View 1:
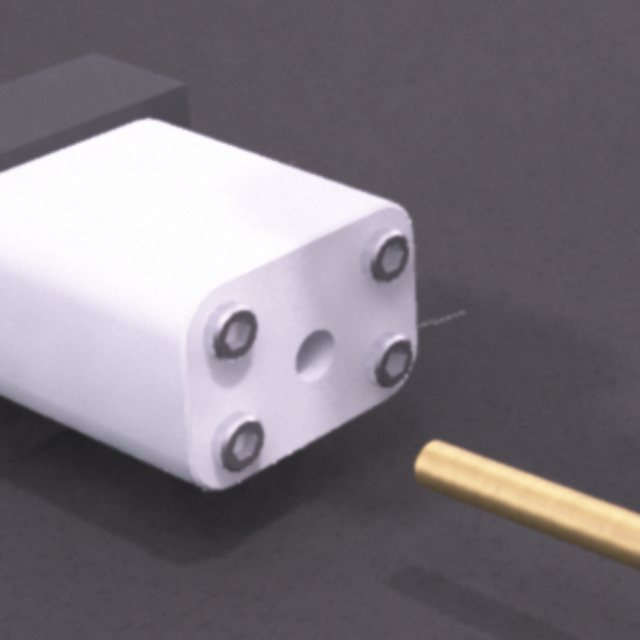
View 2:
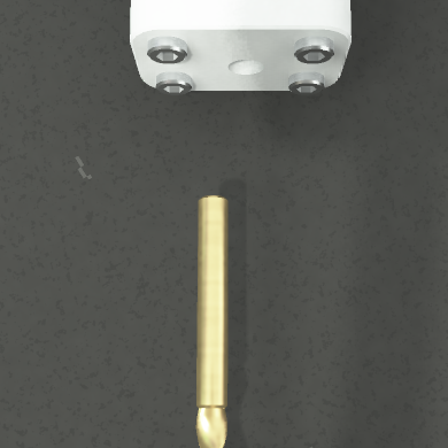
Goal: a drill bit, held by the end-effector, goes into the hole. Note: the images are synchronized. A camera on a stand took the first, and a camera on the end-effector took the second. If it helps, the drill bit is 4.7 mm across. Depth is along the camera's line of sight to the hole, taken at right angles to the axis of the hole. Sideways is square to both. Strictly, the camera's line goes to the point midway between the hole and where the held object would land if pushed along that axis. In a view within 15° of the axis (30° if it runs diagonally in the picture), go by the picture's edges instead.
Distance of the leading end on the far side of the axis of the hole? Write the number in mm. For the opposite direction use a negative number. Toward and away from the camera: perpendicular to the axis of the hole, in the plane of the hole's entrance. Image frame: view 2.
3

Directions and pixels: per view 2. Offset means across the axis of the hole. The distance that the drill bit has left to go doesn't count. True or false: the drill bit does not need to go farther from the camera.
True

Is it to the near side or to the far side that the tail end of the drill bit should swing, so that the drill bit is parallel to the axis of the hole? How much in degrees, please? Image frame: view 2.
Far side, 2 degrees

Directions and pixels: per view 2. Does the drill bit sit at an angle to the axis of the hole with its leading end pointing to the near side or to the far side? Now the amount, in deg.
Far side, 2 degrees
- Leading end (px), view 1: (428, 462)
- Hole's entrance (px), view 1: (315, 355)
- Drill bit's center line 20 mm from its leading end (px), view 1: (586, 522)
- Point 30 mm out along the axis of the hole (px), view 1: (536, 444)
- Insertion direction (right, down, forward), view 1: [-0.82, -0.22, 0.52]
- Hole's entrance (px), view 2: (246, 67)
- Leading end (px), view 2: (213, 198)
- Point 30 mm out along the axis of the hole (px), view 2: (246, 254)
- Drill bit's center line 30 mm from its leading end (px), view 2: (212, 390)
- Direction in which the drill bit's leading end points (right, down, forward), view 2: [0.00, -0.98, 0.19]
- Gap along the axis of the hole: 20 mm
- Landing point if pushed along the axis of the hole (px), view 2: (213, 74)
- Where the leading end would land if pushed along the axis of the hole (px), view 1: (280, 400)
